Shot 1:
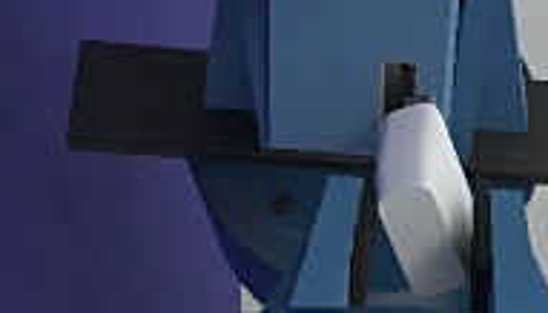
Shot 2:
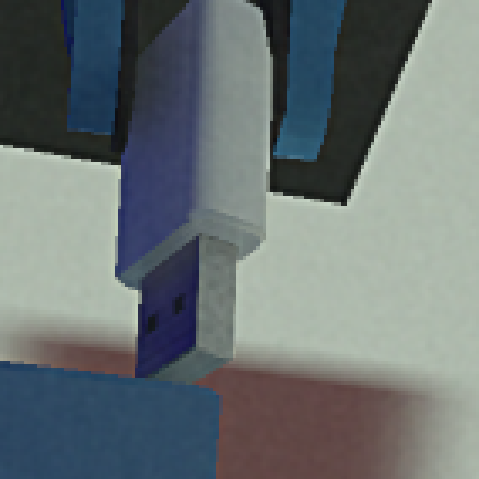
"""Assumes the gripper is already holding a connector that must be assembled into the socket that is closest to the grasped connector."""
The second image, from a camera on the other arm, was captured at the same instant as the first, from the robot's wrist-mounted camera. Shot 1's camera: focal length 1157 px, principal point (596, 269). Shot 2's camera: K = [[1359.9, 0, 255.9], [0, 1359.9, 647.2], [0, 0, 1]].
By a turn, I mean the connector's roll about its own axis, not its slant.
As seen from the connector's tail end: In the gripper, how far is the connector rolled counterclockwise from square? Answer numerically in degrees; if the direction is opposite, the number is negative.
23
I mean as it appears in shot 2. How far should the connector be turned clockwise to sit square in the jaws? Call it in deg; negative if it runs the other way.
-23
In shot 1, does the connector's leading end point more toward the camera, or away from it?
away
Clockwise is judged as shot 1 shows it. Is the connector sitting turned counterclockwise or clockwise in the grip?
counterclockwise
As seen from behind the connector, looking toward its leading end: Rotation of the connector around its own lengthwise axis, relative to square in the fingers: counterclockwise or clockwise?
counterclockwise
